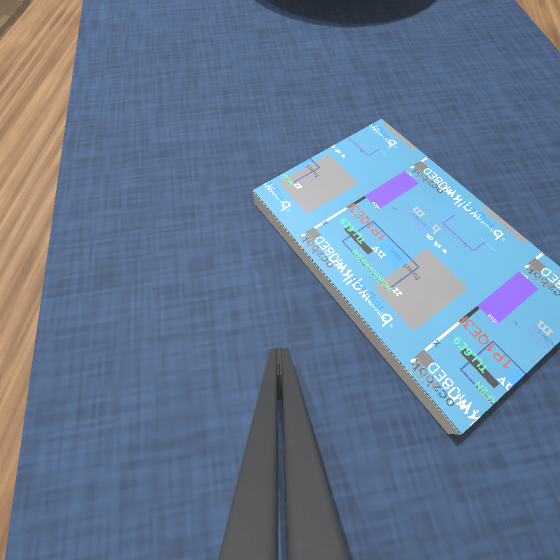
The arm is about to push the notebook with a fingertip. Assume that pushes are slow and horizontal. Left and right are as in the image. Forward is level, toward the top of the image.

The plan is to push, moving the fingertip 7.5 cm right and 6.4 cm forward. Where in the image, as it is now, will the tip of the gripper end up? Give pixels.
[427, 230]

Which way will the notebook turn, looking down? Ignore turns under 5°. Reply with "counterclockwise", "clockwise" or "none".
none
